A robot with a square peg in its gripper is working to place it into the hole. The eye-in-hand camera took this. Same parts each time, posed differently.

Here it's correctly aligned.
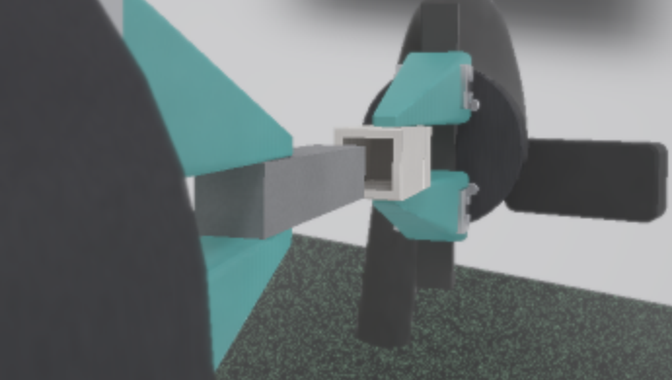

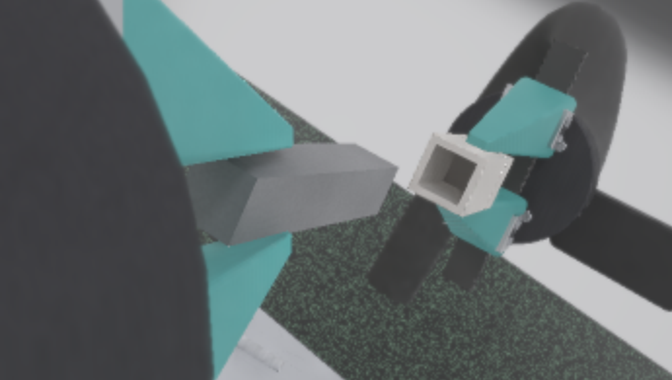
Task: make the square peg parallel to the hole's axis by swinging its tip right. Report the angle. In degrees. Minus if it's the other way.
-3
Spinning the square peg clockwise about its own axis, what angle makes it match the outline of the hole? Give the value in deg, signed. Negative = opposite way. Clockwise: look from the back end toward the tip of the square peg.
-1
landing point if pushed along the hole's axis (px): [434, 171]

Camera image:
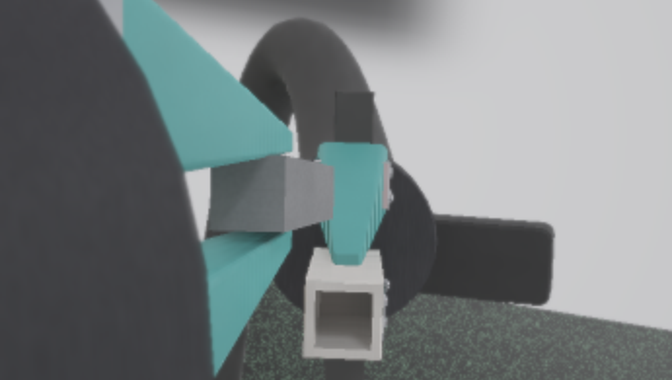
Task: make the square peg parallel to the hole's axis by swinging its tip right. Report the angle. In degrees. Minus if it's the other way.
-5
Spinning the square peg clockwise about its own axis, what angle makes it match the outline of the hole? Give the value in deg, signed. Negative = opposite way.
1
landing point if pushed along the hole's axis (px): [308, 191]

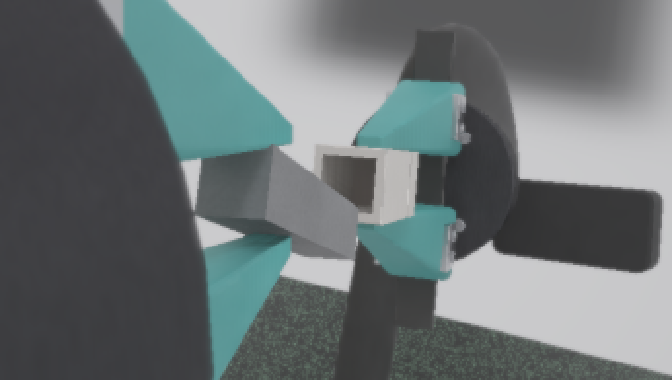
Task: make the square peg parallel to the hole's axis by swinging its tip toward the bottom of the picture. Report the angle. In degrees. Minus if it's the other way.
-12
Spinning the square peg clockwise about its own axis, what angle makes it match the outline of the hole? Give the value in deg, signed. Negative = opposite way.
2
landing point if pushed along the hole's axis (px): [346, 229]

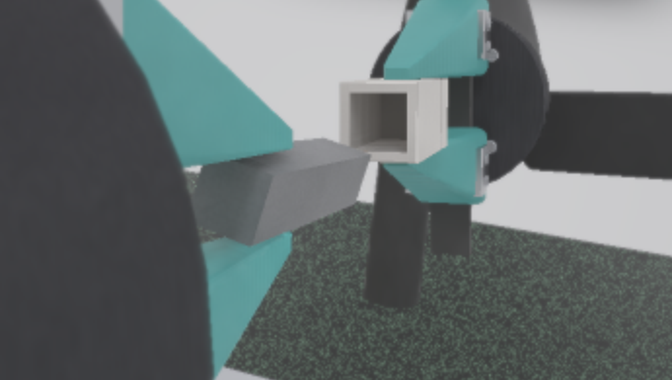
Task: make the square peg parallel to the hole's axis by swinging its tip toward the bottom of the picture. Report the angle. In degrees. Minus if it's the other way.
-3
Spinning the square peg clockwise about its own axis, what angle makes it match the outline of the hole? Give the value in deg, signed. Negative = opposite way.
-17
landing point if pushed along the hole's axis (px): [342, 169]
